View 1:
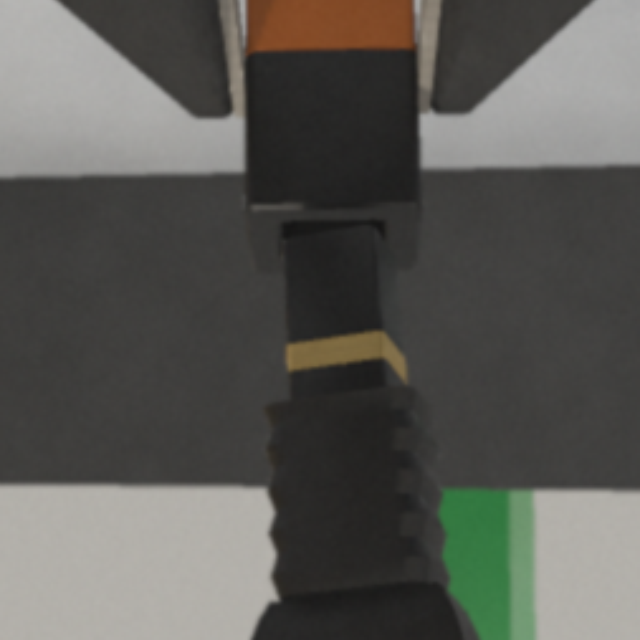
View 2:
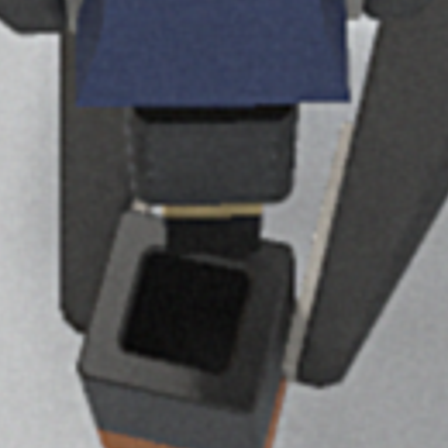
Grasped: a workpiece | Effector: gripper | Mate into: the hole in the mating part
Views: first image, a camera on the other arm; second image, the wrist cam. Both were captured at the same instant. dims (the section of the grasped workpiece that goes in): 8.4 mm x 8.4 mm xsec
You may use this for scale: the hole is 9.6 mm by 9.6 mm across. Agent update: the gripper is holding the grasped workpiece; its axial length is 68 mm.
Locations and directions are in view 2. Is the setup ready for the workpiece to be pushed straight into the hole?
No. Swing the workpiece's tail end 3° left, pivoting on its tip. Twist it 15° clockwise, as seen from its tail end. Shift the workpiece 3.5 mm left and 7.2 mm towards the camera. Then guide it straight in.
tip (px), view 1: (339, 247)
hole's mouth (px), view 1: (333, 242)
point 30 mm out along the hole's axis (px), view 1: (338, 566)
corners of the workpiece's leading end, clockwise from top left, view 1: (283, 238), (372, 223), (394, 256), (308, 270)
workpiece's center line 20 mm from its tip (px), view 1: (354, 470)
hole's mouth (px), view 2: (186, 308)
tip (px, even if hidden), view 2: (212, 210)
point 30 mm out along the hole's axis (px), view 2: (163, 176)
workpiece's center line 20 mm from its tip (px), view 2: (212, 117)
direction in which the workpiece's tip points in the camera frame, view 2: [-0.01, 0.42, 0.91]
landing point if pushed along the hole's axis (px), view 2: (214, 226)
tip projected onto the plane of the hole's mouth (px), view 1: (339, 207)
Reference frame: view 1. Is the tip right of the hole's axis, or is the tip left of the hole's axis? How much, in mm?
0.5 mm right
